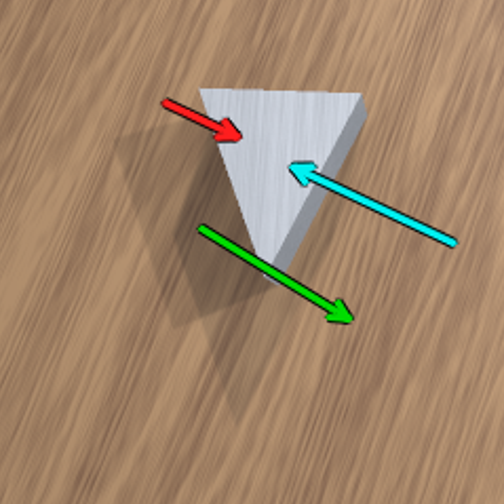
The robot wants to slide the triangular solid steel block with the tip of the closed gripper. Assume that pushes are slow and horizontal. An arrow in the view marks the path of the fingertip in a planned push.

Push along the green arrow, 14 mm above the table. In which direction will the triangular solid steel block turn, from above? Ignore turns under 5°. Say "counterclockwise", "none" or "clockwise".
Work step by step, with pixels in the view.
The push goes from (201, 228) to (348, 318).
In the view, it goes mostly right.
The center of mass is at (281, 160).
The push's line passes below the center of mass.
Pushing right, below the center of mass, turns it counterclockwise.
Answer: counterclockwise
